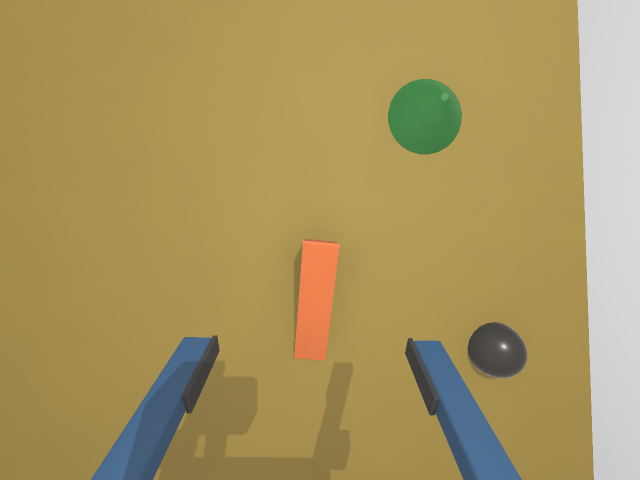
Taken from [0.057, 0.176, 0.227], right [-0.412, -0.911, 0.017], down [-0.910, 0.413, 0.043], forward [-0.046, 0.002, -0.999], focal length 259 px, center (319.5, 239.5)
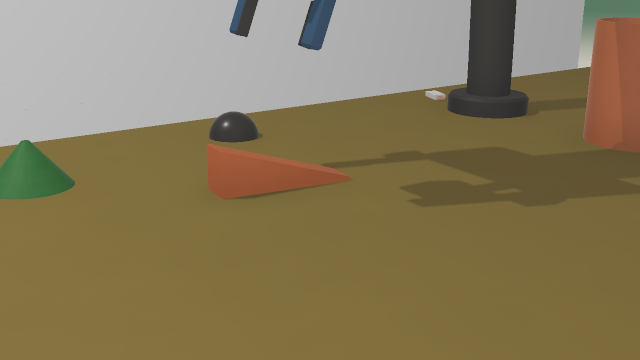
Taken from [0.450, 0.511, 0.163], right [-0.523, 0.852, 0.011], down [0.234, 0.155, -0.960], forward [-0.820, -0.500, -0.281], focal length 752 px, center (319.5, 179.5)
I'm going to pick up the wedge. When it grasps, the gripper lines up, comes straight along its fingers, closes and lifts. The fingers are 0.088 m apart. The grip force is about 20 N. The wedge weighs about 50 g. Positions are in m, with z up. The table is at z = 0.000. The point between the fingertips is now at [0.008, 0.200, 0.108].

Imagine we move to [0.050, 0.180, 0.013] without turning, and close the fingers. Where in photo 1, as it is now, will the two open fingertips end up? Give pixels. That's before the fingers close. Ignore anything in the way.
[261, 237] and [367, 239]

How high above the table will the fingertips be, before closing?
0.013 m

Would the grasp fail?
No.

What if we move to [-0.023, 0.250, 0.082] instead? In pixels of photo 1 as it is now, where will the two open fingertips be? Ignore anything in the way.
[179, 408] and [333, 409]

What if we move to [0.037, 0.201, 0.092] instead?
[204, 281] and [371, 284]

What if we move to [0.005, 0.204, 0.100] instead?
[219, 345] and [395, 348]

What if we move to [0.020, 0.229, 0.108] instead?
[150, 345] and [339, 348]

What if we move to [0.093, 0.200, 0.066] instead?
[184, 189] and [328, 193]

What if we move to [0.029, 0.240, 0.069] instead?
[168, 312] and [312, 314]

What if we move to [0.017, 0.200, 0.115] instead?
[203, 332] and [404, 335]
